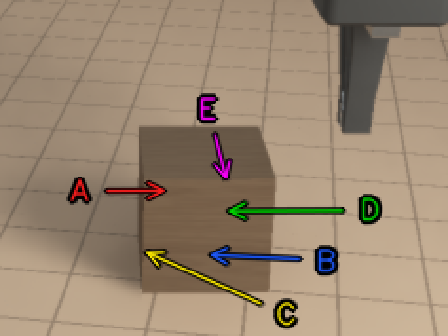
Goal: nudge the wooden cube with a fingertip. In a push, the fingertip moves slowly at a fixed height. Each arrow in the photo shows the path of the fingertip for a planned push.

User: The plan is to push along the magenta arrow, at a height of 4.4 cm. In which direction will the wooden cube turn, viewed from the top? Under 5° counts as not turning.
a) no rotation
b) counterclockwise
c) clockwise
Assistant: c
